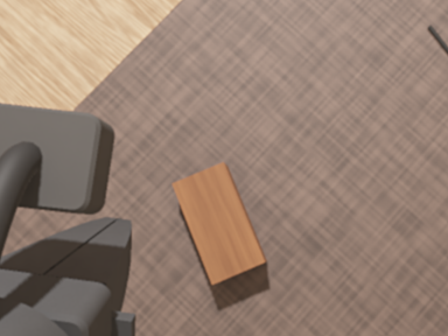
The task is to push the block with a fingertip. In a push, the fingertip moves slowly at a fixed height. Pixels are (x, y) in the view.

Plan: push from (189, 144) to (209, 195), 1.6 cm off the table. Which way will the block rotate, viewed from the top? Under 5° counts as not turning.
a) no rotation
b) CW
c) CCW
a
